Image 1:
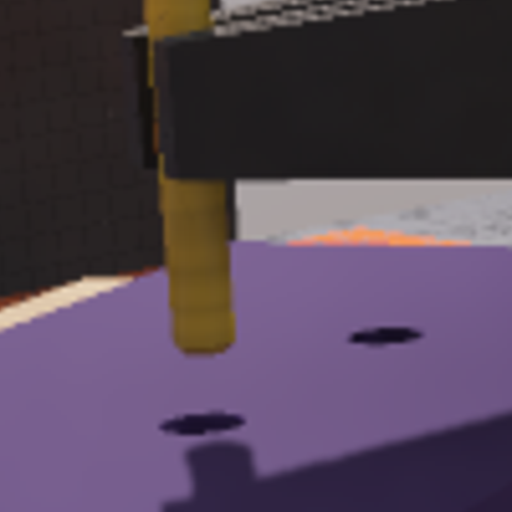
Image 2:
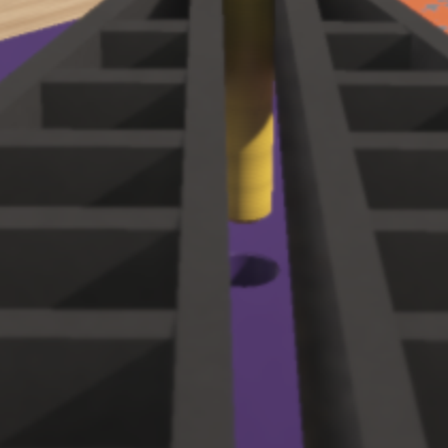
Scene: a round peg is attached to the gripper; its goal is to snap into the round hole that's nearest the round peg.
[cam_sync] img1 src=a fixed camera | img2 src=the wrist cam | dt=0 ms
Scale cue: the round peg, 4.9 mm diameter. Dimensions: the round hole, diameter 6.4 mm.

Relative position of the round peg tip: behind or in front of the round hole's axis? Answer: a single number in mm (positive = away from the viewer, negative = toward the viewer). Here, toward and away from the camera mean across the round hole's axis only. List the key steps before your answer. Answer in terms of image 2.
Image 2: tip at (243, 215), round hole at (242, 269)
Image 1: tip at (205, 351), round hole at (202, 423)
Let g be the gap along the axis, d the offset away from image 2's camera, and s the offset to the right in image 2
s ≈ 0.0 mm
In image 2 it looks 4.7 mm out along the axis: 0.88 g + 0.47 d = 4.7
In image 1 it looks 0.6 mm across the axis (right is positive): -0.97 d - 0.26 s = 0.6
Solving: g = 5.7 mm, d = -0.6 mm
=> -0.6
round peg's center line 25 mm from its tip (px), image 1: (180, 31)
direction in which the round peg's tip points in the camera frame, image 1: [0.08, 0.98, 0.15]
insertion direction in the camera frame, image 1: [0.08, 0.99, 0.15]
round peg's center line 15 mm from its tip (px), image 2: (246, 59)
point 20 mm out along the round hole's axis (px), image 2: (246, 64)
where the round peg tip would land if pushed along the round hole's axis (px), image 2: (242, 272)
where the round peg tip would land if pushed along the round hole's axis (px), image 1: (210, 422)
